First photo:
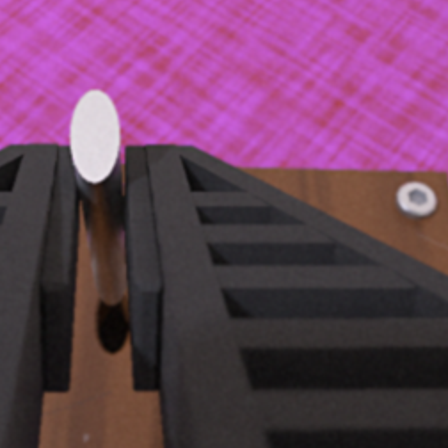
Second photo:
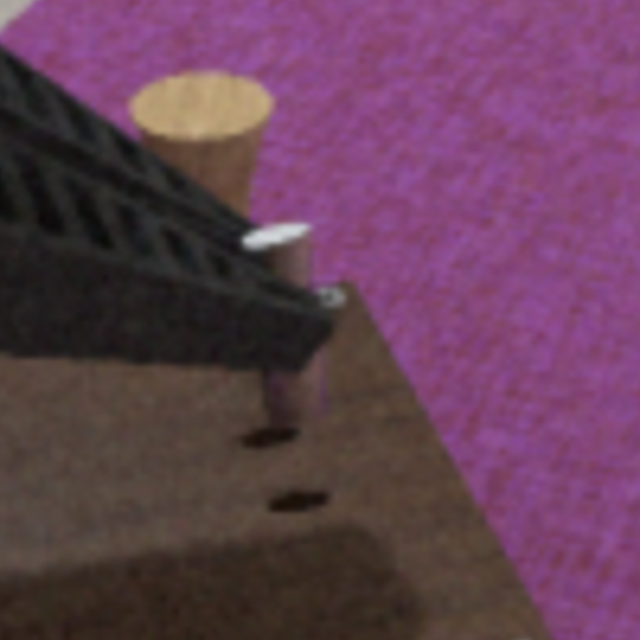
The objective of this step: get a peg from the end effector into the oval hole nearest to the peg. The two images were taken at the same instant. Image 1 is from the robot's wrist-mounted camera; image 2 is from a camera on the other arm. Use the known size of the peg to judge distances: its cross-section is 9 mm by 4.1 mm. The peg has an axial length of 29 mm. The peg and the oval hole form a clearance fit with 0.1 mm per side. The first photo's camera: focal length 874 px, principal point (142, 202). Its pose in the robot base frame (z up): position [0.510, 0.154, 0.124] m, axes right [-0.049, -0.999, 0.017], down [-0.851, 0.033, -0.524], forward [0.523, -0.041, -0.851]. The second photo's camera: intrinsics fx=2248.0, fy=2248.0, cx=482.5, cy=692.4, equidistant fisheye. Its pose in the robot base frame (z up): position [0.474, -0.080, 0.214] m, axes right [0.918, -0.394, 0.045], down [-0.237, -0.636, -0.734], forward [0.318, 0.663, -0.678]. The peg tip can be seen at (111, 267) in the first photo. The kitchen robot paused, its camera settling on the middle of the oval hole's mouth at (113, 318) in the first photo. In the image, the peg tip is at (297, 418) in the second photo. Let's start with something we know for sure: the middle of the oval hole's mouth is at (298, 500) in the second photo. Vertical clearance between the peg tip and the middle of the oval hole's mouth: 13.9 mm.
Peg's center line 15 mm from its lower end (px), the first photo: (104, 209)
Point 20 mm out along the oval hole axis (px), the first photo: (111, 242)
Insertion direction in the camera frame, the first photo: [-0.02, 0.52, 0.85]
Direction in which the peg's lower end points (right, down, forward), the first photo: [0.02, 0.45, 0.89]
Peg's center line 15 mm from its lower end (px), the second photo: (286, 326)
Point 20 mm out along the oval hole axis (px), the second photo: (297, 382)
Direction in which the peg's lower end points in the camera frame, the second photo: [0.05, 0.73, 0.68]
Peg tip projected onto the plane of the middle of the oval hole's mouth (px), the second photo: (298, 499)
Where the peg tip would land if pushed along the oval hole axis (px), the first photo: (112, 318)

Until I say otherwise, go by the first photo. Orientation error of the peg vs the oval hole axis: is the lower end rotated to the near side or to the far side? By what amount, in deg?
5 degrees to the far side

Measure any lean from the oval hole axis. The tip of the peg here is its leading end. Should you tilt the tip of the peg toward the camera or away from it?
toward

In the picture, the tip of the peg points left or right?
right

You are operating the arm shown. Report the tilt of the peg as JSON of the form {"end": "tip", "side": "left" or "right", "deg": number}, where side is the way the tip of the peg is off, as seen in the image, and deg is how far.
{"end": "tip", "side": "right", "deg": 2}
